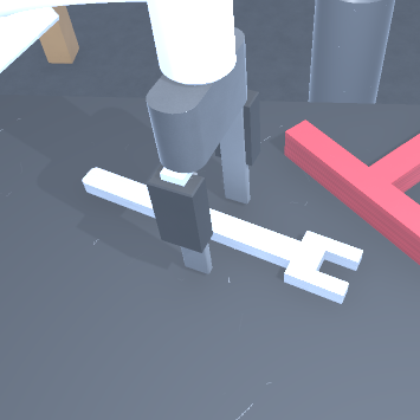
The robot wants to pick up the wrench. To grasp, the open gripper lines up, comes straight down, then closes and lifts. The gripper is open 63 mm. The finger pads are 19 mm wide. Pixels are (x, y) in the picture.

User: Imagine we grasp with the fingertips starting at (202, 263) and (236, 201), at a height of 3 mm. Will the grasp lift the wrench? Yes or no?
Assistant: Yes
